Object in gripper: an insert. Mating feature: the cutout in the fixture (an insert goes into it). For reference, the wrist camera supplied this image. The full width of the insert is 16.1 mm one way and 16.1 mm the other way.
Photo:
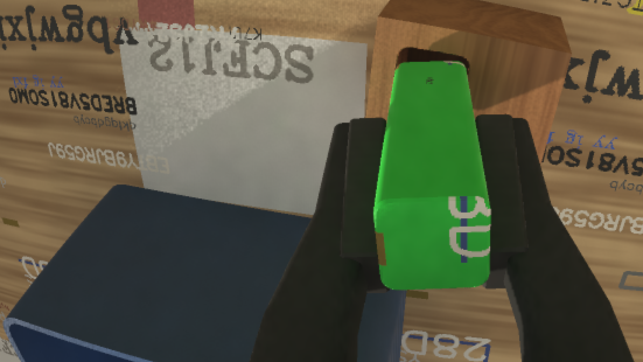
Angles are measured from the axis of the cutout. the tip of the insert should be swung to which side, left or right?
right
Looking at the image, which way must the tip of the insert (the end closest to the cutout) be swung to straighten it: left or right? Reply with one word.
right
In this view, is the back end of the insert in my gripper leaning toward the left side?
No
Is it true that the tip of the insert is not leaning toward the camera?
Yes
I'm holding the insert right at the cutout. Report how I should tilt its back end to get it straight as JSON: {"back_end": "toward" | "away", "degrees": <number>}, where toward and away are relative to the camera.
{"back_end": "away", "degrees": 4}
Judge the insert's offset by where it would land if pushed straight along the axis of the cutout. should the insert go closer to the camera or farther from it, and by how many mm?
closer to the camera, 0.9 mm
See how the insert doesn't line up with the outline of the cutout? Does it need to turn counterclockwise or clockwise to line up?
clockwise
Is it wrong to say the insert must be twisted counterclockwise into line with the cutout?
Yes
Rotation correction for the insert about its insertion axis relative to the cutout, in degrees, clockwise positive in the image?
+10
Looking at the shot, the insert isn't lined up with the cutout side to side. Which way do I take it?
Left
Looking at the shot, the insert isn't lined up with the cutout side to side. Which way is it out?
Right
